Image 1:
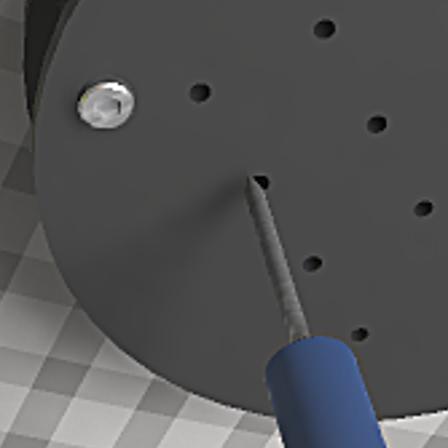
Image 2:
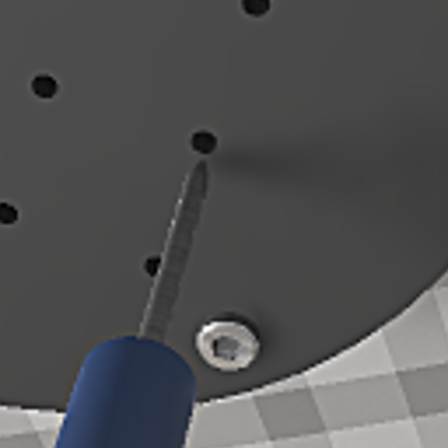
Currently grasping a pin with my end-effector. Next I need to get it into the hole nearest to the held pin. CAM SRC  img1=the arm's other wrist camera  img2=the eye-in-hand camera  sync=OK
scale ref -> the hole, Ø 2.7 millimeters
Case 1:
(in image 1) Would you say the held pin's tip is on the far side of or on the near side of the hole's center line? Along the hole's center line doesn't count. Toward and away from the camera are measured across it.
Near side
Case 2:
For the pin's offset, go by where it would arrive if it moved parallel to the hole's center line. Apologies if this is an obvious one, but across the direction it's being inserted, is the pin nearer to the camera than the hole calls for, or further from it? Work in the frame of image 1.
nearer
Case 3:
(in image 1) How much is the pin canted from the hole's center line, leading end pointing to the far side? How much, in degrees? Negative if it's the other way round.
0
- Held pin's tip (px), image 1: [249, 176]
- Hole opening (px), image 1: [259, 183]
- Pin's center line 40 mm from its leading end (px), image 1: [320, 403]
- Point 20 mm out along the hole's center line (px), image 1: [292, 287]
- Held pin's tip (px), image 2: [203, 160]
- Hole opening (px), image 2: [204, 142]
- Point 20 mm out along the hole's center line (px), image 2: [169, 260]
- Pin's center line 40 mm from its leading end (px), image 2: [127, 422]
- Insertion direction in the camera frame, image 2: [0.24, -0.53, 0.81]
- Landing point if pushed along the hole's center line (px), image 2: [203, 159]
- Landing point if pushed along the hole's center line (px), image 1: [248, 175]
